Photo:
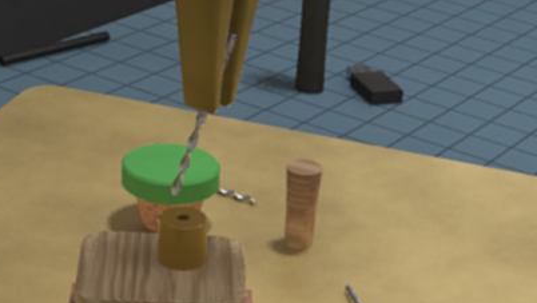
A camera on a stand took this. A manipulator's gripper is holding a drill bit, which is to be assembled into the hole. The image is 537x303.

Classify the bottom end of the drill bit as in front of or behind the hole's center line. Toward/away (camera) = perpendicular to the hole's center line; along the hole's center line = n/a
In front
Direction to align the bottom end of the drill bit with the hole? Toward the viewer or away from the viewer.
Away
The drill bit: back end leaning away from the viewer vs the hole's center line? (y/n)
Yes
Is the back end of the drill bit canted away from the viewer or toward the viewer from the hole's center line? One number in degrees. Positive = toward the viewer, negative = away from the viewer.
-12
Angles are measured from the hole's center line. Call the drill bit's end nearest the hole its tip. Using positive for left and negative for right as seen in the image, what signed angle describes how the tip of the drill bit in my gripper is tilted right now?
18°
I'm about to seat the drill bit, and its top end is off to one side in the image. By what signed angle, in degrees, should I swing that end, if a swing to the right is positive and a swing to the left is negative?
-18°
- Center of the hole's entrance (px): (183, 217)
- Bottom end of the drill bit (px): (173, 194)
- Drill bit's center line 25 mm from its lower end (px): (199, 123)
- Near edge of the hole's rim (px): (183, 220)
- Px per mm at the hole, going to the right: 3.0
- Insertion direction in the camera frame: [-0.10, 0.85, 0.52]
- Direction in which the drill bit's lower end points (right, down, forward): [-0.38, 0.88, 0.28]
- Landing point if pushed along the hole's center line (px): (172, 227)
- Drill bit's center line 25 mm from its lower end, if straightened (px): (175, 122)
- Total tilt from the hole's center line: 21 degrees
